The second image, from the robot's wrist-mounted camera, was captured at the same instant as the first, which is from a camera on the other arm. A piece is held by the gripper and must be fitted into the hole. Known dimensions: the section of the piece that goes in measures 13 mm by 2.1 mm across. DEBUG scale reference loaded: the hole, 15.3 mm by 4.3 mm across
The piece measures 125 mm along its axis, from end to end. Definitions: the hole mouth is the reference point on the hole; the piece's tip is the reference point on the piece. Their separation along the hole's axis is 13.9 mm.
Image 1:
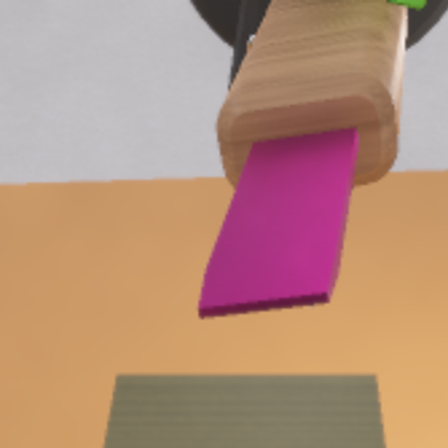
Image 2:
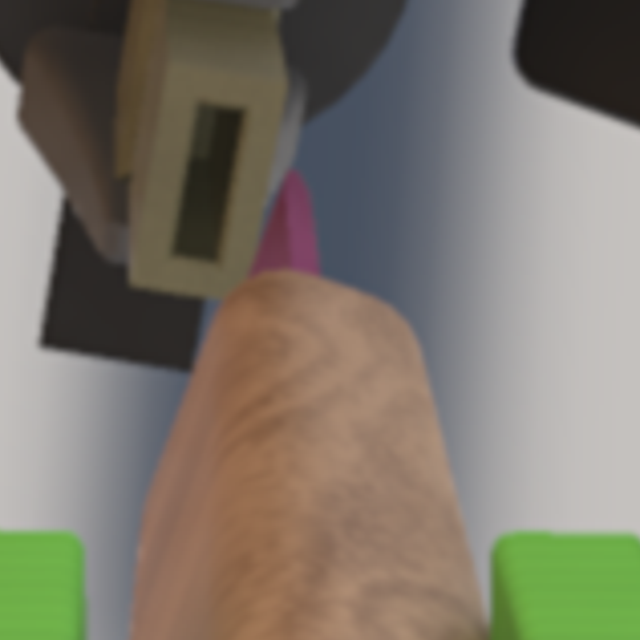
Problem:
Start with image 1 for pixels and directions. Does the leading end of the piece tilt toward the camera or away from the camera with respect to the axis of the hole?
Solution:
toward
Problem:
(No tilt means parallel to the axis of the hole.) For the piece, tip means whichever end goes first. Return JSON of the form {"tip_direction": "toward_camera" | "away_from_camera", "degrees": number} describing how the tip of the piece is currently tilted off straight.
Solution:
{"tip_direction": "toward_camera", "degrees": 3}
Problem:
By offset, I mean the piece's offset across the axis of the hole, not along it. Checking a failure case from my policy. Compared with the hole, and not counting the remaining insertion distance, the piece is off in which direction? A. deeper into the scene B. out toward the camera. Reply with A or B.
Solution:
B
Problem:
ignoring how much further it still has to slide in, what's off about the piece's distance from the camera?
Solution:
it's too close
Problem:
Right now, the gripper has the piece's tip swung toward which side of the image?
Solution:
Left
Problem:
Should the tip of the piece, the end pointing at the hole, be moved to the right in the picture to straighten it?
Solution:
Yes
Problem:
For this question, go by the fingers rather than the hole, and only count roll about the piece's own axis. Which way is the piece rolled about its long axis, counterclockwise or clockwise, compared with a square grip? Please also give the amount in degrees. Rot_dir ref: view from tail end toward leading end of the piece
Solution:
21° clockwise
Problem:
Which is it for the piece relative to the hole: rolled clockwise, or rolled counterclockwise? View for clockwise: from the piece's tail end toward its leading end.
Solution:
clockwise
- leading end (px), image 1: (262, 305)
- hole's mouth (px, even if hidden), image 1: (247, 429)
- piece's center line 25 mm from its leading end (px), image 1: (287, 212)
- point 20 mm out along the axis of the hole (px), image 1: (249, 321)
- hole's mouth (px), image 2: (207, 185)
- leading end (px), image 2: (268, 236)
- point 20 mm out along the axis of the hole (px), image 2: (214, 268)
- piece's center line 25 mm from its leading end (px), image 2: (273, 321)
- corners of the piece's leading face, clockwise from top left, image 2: (287, 168), (299, 172), (250, 302), (238, 298)
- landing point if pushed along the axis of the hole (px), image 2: (260, 180)
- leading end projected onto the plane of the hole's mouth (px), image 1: (262, 382)
